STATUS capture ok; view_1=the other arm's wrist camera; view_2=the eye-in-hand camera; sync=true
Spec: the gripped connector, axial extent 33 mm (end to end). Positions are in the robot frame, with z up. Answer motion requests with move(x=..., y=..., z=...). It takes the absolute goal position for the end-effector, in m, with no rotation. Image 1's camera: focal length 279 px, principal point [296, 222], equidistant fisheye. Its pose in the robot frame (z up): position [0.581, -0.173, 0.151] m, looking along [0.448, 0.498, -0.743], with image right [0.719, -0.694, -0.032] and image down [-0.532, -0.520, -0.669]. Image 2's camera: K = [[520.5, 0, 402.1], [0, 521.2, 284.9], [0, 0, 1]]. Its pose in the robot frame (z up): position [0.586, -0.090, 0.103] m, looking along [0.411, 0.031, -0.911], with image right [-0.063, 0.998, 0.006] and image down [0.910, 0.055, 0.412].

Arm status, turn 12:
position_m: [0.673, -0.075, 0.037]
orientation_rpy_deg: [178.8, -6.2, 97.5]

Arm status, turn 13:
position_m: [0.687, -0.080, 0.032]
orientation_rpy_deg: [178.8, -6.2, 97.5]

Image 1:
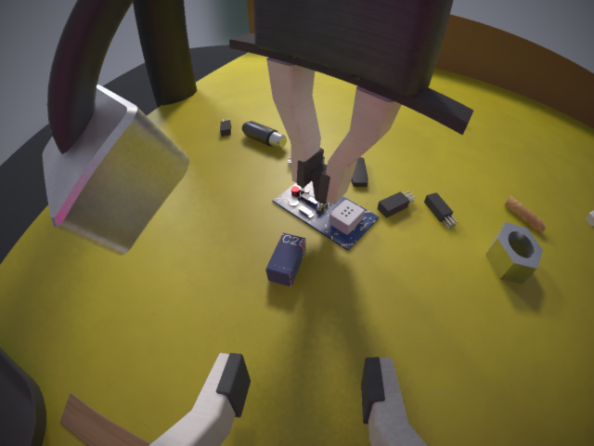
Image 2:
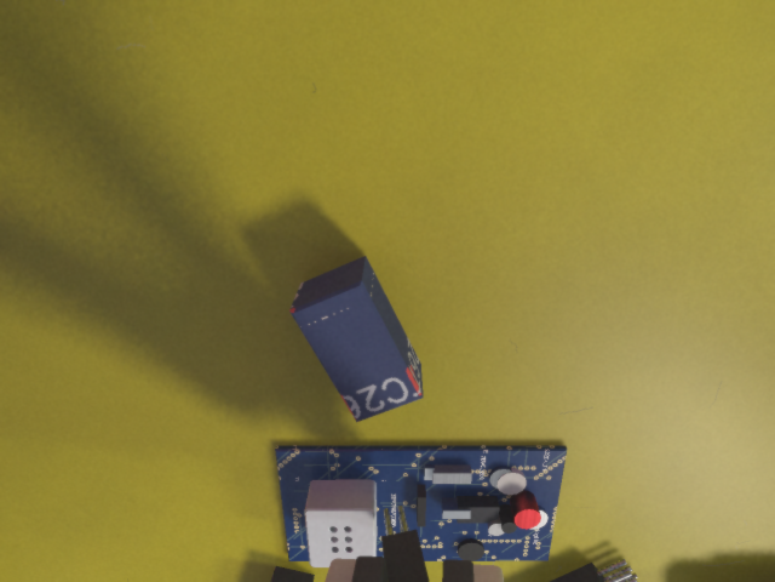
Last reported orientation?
[178.8, -6.2, 97.5]

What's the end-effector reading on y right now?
-0.080 m

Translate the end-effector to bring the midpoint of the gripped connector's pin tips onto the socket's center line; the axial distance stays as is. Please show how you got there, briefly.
Now at [0.687, -0.080, 0.032]
Move by [0.008, -0.013, 0.000]
x: 0.687 + 0.008 = 0.695
y: -0.080 - 0.013 = -0.093
z: 0.032 + 0.000 = 0.032
Answer: move(x=0.695, y=-0.093, z=0.032)
